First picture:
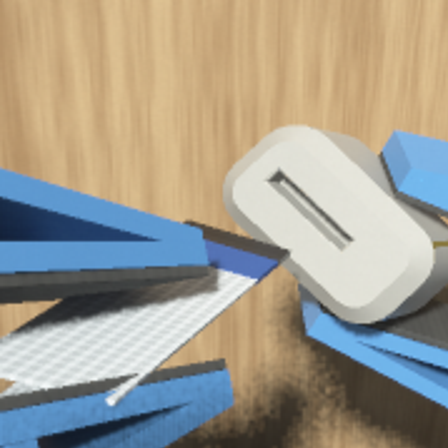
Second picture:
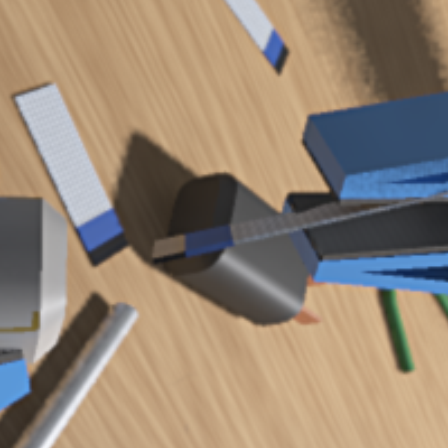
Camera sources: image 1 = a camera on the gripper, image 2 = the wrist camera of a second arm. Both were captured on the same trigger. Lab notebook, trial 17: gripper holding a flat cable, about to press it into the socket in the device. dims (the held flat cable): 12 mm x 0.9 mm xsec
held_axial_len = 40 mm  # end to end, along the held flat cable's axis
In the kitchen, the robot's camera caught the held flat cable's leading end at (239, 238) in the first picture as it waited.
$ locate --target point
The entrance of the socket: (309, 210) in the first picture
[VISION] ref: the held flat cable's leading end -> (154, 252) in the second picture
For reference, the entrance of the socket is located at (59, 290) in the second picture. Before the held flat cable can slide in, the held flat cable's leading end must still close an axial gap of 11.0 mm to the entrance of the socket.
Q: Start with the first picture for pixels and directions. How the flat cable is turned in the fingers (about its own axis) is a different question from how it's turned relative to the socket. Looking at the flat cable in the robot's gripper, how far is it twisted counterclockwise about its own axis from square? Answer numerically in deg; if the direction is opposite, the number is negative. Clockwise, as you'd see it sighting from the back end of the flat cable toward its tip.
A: -30
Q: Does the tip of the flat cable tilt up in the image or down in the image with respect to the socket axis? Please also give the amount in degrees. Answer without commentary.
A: 19° up
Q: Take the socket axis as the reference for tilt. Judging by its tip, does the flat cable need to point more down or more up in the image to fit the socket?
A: down
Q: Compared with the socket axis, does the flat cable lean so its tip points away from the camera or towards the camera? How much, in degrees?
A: 2° away
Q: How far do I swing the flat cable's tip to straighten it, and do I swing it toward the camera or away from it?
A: 2°, toward the camera
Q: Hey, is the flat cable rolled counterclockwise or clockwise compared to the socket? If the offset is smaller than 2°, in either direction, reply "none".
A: counterclockwise
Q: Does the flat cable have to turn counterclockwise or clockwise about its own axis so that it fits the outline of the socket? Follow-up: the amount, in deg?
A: 25° clockwise
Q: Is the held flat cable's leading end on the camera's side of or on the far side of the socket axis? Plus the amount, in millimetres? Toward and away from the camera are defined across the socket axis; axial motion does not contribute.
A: 3.6 mm to the far side
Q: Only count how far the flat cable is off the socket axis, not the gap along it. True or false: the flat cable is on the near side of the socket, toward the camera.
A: False
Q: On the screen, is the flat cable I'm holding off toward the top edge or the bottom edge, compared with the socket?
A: bottom
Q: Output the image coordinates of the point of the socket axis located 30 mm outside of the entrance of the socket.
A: (183, 206)
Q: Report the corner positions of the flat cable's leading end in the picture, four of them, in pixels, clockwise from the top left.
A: (187, 219), (291, 250), (289, 256), (186, 225)
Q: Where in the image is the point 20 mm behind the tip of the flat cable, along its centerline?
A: (156, 298)
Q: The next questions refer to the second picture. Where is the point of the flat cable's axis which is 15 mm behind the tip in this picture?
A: (269, 226)
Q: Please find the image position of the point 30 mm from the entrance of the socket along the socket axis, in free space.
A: (299, 287)
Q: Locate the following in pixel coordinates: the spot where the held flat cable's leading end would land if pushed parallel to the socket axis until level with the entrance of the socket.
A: (59, 251)
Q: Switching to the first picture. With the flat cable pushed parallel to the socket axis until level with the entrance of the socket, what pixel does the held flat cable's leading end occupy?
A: (281, 237)
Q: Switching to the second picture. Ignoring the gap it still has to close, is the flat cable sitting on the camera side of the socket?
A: No
